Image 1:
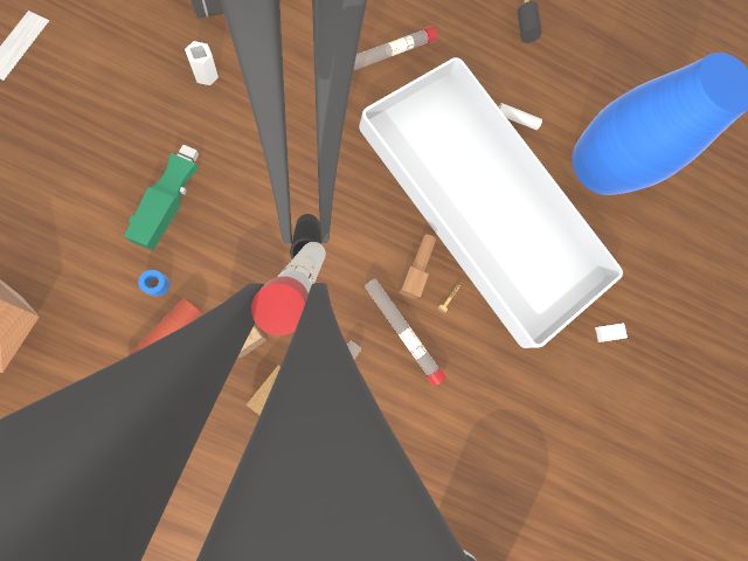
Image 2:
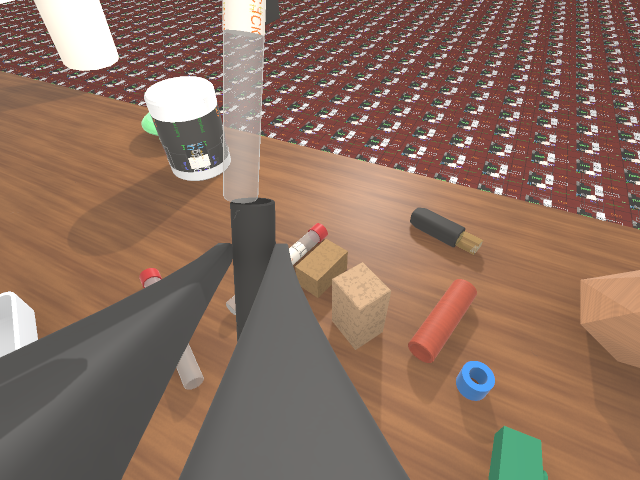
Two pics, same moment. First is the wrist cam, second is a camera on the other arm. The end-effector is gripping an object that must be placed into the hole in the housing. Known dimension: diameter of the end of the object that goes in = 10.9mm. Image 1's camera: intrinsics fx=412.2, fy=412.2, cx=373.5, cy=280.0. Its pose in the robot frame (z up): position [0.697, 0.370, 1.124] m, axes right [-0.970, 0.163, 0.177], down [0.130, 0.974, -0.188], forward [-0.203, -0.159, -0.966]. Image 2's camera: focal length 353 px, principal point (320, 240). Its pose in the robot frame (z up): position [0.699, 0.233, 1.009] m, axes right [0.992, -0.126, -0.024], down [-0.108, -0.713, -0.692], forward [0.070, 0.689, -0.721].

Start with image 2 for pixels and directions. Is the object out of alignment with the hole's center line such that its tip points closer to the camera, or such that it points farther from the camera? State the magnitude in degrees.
Farther, 7 deg
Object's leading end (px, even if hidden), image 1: (313, 253)
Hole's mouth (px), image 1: (305, 252)
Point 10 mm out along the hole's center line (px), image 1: (305, 258)
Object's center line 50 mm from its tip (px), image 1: (300, 274)
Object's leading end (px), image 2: (240, 198)
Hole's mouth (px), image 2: (252, 201)
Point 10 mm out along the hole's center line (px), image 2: (251, 169)
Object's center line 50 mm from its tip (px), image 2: (244, 15)
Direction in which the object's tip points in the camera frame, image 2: [-0.11, 0.91, 0.39]
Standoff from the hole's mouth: 0.8 mm
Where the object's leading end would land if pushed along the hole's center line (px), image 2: (240, 200)
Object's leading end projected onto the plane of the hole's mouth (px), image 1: (313, 252)
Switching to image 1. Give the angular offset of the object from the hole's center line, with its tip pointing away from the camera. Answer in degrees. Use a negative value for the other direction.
6
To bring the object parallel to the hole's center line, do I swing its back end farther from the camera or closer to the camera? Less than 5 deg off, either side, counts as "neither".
Farther
